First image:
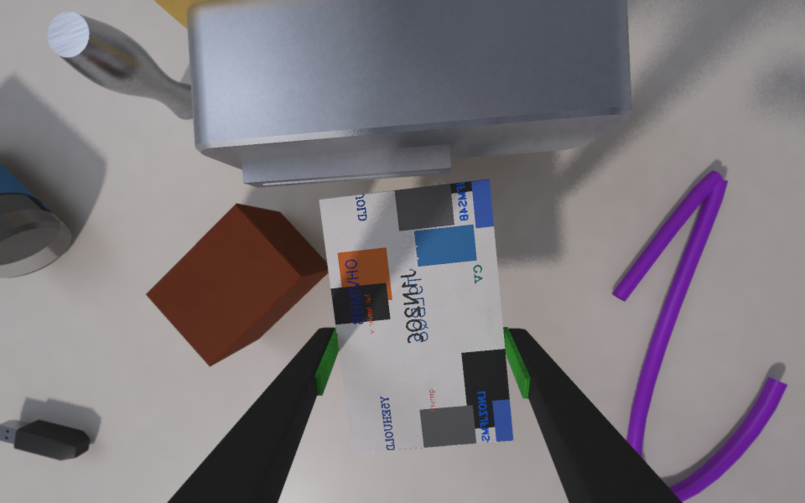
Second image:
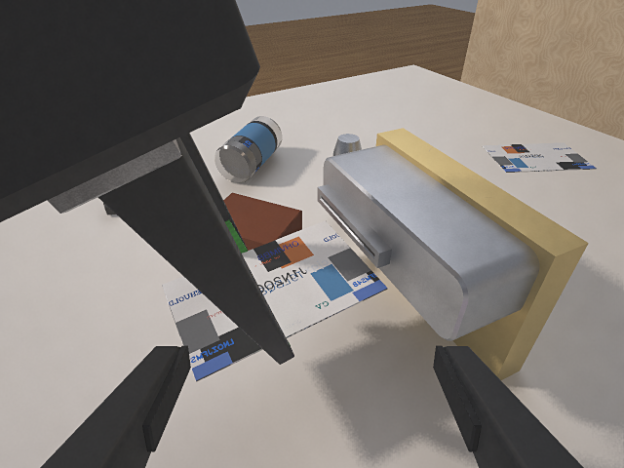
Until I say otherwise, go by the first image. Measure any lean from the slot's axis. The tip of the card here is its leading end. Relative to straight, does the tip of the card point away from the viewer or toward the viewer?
toward

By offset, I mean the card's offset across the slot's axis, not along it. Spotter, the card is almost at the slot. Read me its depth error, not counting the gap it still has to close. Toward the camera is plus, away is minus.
-2 mm

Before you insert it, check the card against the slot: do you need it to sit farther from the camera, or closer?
Closer

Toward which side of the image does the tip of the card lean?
Left

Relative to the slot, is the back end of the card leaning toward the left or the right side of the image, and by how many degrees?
Toward the right side, 4 degrees

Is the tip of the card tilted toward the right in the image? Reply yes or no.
no

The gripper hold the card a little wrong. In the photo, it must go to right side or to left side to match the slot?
Left side
